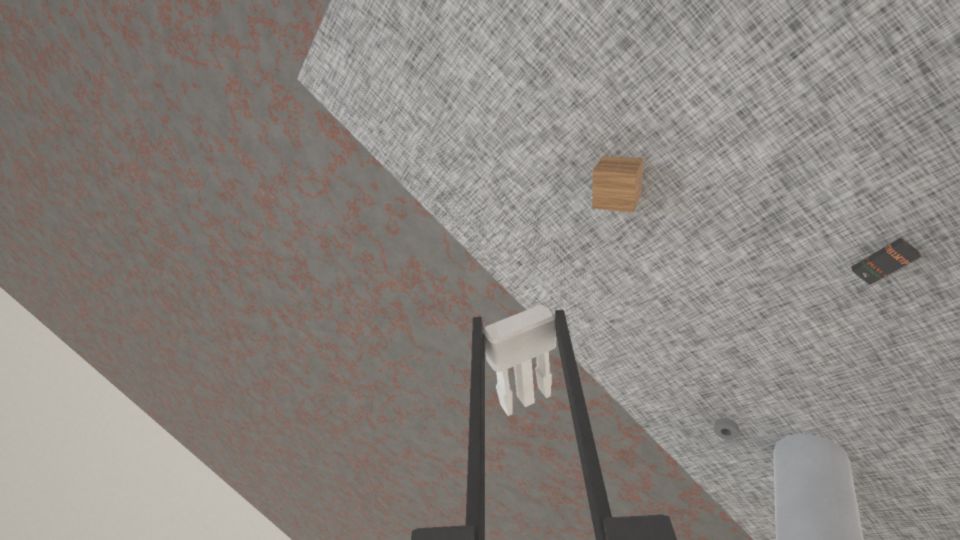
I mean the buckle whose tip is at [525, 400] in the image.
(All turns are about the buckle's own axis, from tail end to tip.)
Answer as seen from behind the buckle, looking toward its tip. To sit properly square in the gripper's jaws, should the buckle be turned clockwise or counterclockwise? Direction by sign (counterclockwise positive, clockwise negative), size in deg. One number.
-25
